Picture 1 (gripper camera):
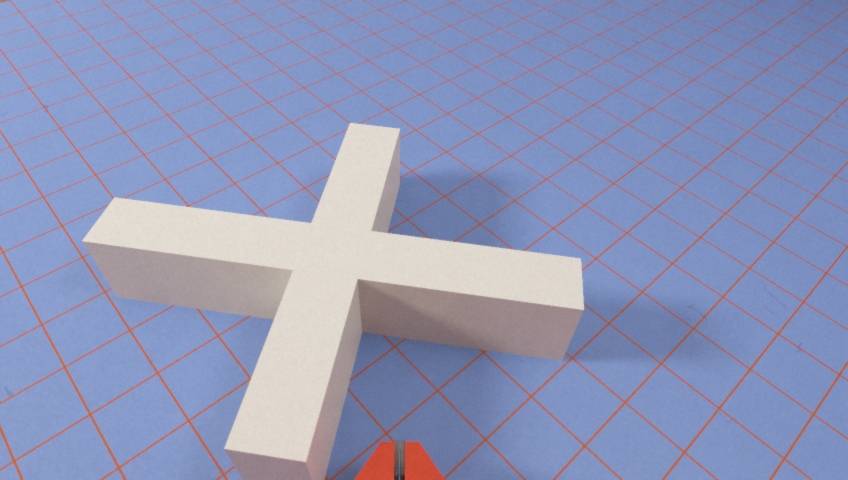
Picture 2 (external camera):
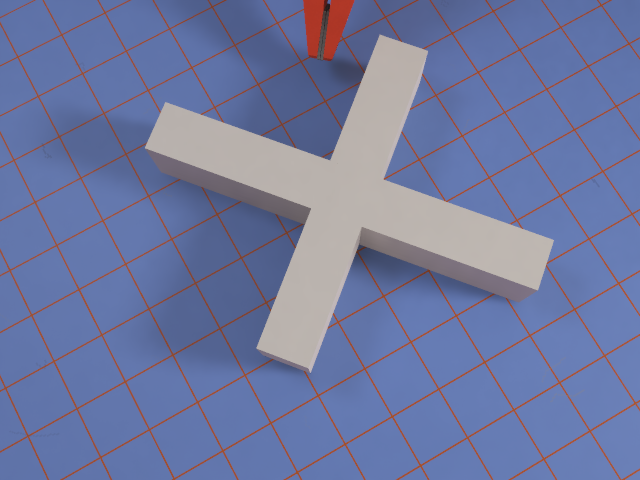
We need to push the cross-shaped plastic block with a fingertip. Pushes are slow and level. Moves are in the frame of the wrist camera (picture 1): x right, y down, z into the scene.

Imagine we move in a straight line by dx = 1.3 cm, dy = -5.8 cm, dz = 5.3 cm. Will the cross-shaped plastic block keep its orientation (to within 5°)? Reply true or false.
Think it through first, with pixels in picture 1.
The push goes from (399, 459) to (438, 254).
In picture 1, it goes mostly up.
The center of mass is at (337, 278).
The push's line passes right of the center of mass.
Pushing up, right of the center of mass, turns it counterclockwise.
Answer: false
